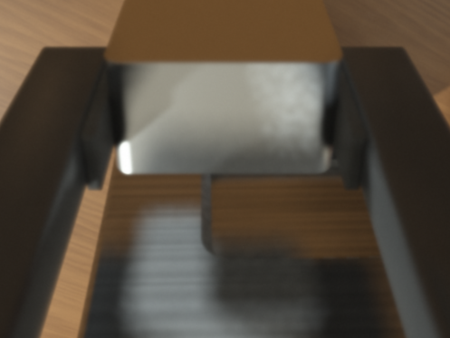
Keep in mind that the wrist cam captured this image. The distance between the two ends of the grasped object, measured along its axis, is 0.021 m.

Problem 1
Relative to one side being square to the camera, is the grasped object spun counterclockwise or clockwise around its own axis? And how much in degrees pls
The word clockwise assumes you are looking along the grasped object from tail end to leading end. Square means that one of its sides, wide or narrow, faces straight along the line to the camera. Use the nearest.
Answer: 0 deg
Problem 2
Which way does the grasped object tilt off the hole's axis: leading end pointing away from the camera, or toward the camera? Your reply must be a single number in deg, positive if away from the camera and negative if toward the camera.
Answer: 0
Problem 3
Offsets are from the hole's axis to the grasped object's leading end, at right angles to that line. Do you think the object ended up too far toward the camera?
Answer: Yes
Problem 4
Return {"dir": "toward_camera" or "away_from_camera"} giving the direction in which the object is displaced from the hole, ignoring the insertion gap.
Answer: {"dir": "toward_camera"}
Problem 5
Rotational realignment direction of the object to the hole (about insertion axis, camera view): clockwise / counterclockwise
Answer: counterclockwise
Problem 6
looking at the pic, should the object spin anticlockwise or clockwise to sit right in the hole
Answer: anticlockwise
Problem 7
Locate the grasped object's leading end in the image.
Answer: (223, 126)
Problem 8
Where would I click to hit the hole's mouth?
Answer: (305, 196)
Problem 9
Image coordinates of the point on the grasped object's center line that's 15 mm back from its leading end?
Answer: (223, 54)
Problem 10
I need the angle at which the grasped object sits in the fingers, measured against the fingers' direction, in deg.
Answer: 90
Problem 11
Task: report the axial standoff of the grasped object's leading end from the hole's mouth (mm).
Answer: 16.9
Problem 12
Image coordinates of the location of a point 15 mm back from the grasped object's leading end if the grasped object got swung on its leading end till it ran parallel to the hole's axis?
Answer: (223, 54)
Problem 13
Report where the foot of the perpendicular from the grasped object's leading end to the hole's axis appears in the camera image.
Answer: (311, 126)
